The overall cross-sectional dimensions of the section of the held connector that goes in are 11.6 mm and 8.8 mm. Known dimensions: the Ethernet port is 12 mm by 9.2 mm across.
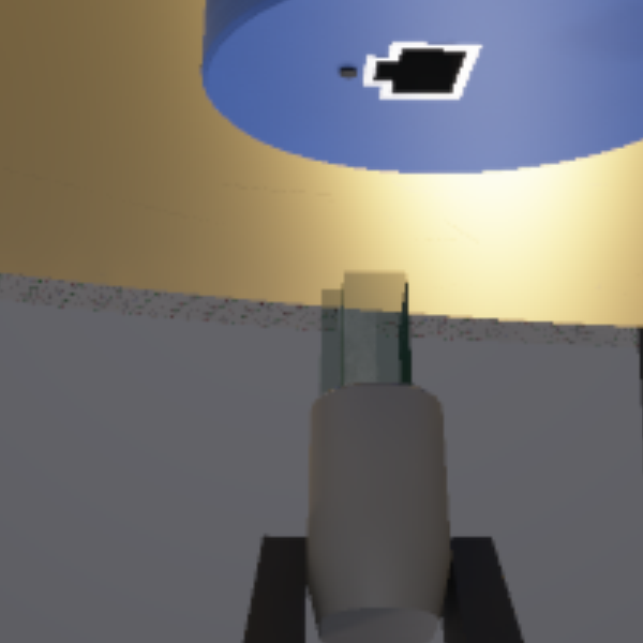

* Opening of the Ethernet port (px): (427, 72)
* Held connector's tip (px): (372, 302)
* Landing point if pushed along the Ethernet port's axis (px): (369, 108)
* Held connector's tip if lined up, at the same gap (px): (434, 281)
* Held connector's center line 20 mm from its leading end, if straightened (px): (373, 485)
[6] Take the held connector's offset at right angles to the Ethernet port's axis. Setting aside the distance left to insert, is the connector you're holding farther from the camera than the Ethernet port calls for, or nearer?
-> Farther
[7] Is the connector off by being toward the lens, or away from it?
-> Away from the lens, 10.0 mm.
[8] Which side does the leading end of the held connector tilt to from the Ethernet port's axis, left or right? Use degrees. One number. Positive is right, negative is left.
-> -1
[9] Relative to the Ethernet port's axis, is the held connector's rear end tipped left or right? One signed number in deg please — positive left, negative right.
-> -1
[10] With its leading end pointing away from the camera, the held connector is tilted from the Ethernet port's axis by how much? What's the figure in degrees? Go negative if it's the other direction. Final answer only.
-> 24
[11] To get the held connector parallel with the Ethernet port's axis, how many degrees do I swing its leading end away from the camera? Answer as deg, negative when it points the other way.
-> -24
